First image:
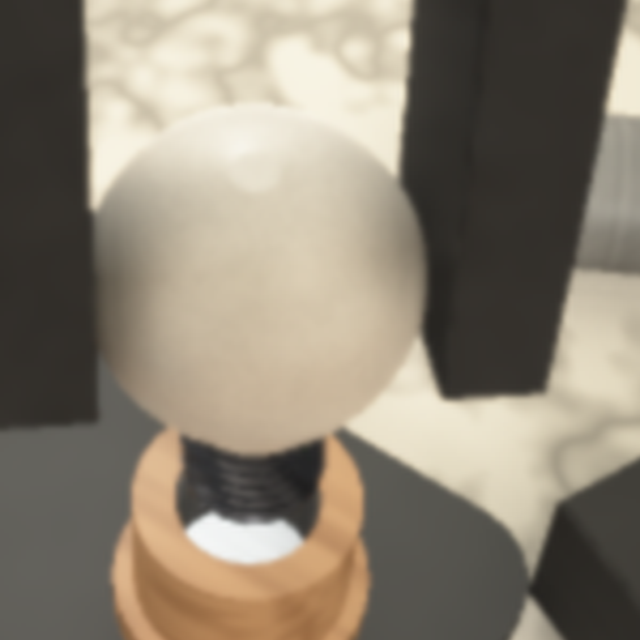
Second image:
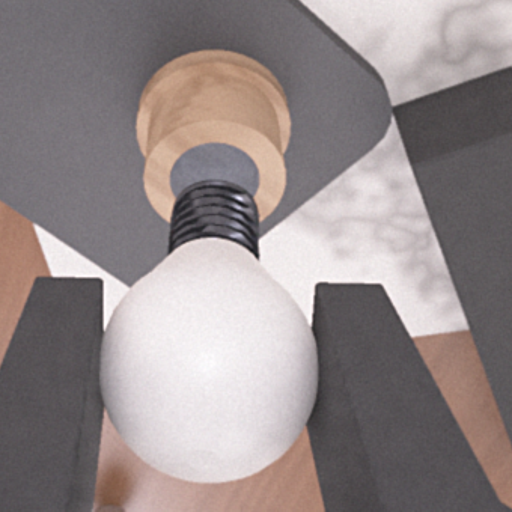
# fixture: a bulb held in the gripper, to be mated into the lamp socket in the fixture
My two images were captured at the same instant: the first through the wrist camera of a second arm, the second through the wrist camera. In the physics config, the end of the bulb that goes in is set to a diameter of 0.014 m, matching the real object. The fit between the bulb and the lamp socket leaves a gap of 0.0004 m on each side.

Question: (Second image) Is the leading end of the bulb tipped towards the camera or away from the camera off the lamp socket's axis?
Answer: Towards
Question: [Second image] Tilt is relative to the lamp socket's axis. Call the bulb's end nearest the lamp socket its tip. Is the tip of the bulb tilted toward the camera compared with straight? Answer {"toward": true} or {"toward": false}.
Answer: {"toward": true}
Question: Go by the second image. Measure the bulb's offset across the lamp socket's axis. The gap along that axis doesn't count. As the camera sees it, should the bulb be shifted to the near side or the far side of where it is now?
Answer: the near side
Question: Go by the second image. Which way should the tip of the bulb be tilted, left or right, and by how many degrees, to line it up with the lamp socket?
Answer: Left, 3 degrees
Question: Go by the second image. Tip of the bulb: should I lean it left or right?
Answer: Left.
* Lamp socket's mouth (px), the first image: [247, 498]
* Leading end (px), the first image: [253, 465]
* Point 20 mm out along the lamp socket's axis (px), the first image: [257, 381]
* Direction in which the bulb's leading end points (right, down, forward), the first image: [0.11, 0.48, 0.87]
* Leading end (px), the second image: [215, 211]
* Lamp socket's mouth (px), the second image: [214, 180]
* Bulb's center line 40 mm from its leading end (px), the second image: [205, 424]
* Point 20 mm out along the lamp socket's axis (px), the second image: [216, 261]
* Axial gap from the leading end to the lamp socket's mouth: 7.3 mm
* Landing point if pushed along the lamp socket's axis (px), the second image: [214, 184]
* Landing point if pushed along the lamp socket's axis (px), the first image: [249, 505]
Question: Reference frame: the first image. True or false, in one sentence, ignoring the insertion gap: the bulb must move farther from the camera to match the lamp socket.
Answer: True, it must move farther from the camera.
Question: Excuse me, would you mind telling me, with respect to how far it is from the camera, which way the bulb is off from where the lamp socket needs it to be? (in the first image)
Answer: Too near the camera
